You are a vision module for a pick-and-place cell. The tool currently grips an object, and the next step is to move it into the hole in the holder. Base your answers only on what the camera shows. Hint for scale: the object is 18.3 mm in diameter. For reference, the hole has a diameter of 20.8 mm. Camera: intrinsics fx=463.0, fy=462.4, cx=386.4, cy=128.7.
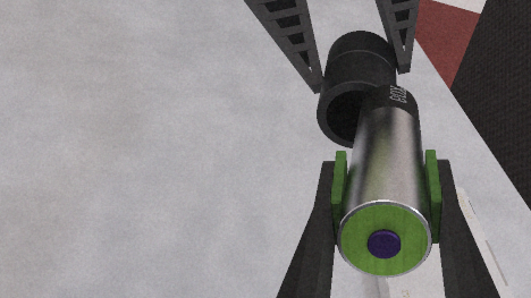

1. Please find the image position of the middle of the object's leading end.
(389, 111)
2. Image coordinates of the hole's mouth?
(357, 117)
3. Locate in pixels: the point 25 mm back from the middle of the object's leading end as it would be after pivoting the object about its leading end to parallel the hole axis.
(390, 161)
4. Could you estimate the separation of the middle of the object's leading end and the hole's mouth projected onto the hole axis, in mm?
3.9 mm
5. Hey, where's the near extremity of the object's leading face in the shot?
(390, 84)
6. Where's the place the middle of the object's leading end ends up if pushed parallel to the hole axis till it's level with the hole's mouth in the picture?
(389, 104)
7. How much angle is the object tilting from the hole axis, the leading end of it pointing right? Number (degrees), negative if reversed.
2
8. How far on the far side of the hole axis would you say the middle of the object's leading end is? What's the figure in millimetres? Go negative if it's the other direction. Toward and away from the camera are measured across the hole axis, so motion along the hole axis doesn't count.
-5.2
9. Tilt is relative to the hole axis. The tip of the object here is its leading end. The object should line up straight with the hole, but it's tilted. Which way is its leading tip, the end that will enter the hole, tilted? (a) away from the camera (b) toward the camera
a
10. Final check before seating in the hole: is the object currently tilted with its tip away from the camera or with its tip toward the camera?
It is tilted with its tip 11° away from the camera.
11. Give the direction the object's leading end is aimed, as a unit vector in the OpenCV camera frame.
[0.02, -0.41, 0.91]
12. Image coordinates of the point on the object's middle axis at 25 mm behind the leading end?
(388, 146)
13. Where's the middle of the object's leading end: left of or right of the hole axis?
Right
